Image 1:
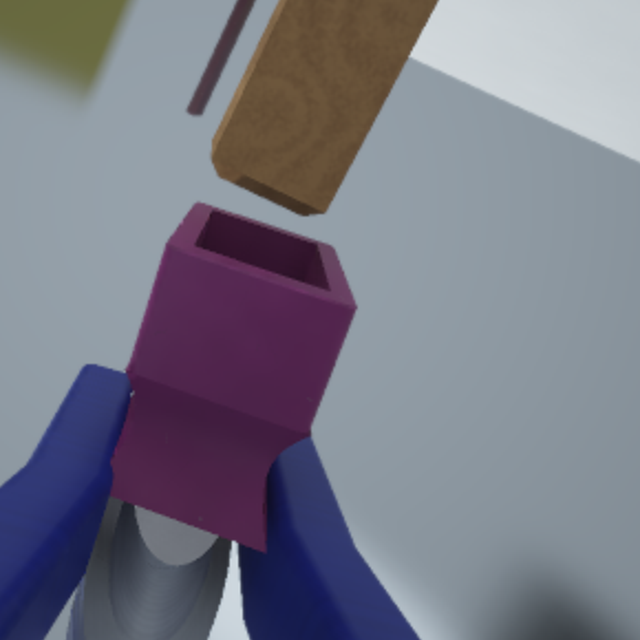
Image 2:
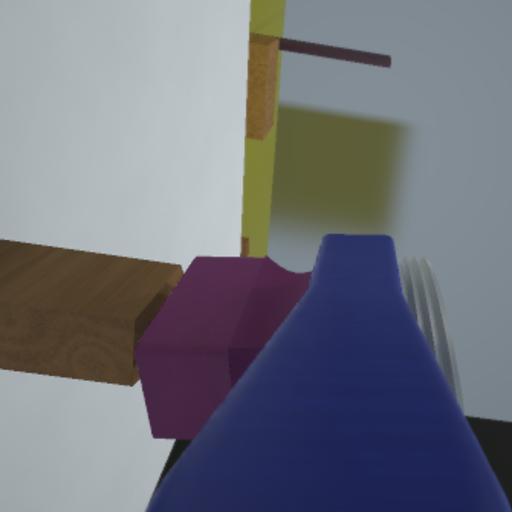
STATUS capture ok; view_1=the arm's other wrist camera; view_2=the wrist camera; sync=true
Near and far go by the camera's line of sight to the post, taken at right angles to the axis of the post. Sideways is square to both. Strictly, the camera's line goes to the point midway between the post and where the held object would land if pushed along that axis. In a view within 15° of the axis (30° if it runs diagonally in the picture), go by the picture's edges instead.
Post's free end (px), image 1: (256, 184)
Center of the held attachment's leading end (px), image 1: (263, 245)
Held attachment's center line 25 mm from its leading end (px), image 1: (208, 404)
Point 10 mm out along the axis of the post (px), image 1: (226, 243)
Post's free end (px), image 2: (167, 321)
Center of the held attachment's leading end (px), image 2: (177, 337)
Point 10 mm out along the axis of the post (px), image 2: (209, 327)
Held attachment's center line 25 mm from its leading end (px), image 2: (293, 339)
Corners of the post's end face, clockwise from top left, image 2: (185, 277), (182, 319), (146, 373), (149, 323)
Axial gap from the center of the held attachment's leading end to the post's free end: 6 mm
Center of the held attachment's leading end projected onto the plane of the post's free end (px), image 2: (149, 334)
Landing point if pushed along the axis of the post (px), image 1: (283, 206)
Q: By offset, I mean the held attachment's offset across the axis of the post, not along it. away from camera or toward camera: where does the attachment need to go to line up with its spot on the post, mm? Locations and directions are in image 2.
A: away from camera, 9 mm
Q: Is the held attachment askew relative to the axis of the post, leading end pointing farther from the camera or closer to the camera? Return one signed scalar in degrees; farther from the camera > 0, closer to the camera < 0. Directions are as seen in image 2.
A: 5
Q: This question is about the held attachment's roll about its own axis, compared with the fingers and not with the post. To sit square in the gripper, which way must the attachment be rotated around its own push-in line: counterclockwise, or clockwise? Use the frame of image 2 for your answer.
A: It must be rotated clockwise, by 7 degrees.
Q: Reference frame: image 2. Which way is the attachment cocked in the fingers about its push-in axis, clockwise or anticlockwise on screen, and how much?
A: anticlockwise, 7°
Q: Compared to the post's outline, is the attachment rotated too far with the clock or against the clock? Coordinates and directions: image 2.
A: against
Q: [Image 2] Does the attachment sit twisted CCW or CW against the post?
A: It sits twisted 6° CCW.
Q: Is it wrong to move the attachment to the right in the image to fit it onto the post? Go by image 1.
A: Yes
